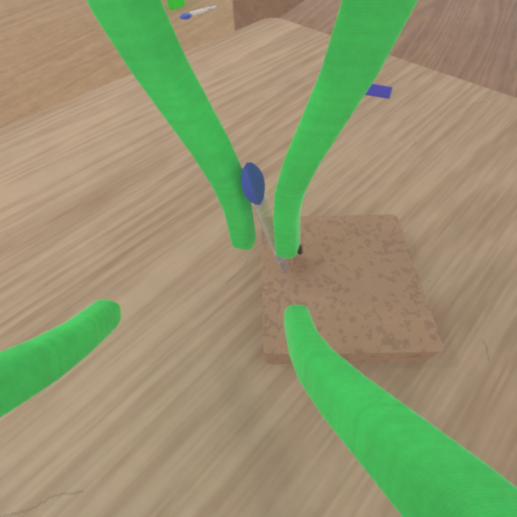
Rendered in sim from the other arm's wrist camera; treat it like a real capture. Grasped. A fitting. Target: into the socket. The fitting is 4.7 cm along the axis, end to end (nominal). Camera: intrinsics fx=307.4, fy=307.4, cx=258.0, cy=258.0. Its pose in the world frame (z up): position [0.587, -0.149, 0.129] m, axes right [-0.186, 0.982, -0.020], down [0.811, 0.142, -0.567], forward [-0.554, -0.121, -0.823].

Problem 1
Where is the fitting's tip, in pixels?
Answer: (285, 269)
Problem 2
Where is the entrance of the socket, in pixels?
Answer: (299, 249)
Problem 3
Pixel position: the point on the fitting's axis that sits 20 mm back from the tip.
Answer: (272, 233)
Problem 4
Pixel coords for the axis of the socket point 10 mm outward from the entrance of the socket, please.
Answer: (302, 234)
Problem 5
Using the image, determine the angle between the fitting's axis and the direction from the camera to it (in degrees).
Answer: 43
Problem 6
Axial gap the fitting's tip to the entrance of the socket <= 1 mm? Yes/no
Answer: Yes
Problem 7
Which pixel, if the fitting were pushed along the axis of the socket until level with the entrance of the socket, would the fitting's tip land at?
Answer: (285, 270)
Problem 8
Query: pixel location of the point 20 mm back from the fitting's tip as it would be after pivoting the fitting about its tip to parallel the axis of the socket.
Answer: (288, 238)
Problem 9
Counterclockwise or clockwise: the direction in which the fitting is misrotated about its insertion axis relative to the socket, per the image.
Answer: clockwise
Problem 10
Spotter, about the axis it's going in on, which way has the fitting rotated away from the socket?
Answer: Clockwise
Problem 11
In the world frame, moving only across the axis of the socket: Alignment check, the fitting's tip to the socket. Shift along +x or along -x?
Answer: -x
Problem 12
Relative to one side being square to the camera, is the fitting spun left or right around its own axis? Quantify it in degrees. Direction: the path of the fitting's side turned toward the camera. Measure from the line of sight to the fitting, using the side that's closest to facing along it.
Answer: 31 degrees left
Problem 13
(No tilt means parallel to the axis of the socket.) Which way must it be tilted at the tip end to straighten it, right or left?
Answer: left
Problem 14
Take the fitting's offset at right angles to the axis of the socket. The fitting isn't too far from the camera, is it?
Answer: No, it isn't.
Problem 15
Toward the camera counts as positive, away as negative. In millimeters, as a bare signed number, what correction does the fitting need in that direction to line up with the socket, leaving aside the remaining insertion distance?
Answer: -11.1
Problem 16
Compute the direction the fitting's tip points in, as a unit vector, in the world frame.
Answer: [0.11, 0.31, -0.95]
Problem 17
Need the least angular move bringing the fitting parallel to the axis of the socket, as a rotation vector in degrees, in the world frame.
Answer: [-18, 6, 0]
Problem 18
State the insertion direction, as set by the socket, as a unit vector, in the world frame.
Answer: [0.00, 0.00, -1.00]
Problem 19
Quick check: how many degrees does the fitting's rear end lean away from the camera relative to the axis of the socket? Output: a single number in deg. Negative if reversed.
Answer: 7
